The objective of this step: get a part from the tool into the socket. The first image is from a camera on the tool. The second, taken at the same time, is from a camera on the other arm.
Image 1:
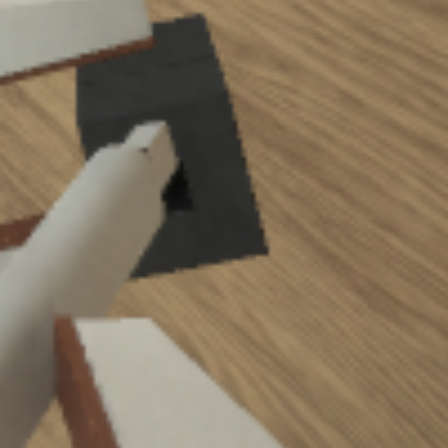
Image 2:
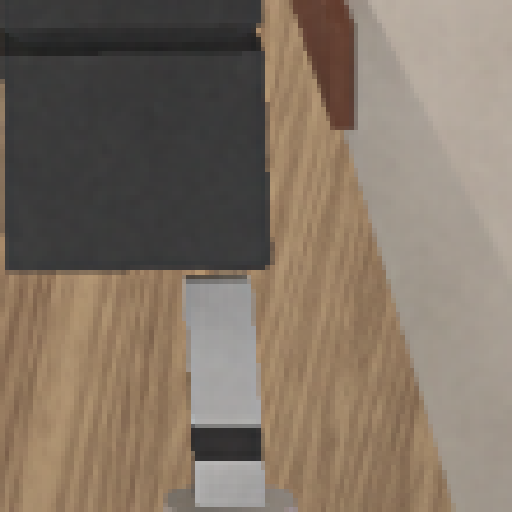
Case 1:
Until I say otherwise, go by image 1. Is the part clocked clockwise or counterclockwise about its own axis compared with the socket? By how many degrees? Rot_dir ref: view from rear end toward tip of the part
2° counterclockwise
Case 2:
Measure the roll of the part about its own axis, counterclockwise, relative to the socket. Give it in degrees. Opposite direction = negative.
+2
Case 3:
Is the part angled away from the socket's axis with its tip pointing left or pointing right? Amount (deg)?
16° right
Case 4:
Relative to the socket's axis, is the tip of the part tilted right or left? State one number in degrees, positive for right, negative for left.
+16
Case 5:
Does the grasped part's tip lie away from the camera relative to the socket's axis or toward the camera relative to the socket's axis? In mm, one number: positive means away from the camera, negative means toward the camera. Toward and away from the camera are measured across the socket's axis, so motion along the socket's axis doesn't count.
-6.2
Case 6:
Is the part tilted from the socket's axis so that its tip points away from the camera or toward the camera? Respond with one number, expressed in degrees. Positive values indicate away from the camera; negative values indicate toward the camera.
-1
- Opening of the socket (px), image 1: (172, 188)
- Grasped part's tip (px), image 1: (158, 144)
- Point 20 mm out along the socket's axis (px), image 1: (183, 255)
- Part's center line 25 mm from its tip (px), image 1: (95, 235)
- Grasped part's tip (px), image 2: (216, 277)
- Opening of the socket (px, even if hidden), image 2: (129, 215)
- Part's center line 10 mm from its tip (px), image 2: (226, 444)
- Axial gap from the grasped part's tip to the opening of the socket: 4.2 mm
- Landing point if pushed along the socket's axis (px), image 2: (214, 215)
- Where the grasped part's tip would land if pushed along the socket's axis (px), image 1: (156, 133)
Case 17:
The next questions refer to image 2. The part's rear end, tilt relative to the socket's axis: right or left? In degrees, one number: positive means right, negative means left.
+2
